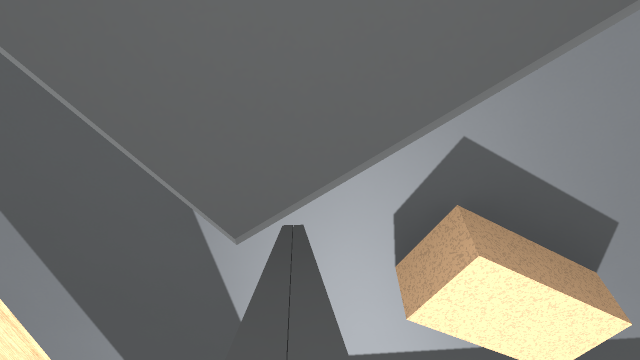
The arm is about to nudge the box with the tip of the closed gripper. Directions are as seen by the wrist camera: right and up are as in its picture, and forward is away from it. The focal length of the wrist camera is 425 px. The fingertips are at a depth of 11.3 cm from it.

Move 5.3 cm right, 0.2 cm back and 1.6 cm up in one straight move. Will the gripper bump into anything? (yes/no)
no

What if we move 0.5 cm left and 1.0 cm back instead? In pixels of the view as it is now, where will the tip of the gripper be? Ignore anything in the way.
(272, 245)

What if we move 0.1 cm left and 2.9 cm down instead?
(290, 347)
